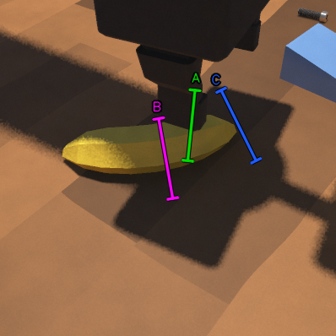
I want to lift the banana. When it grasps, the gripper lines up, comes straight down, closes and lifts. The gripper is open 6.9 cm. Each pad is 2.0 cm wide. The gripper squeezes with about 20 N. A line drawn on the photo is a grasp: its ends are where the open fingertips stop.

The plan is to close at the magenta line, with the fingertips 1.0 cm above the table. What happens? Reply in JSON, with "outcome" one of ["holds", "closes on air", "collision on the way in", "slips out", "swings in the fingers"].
{"outcome": "holds"}
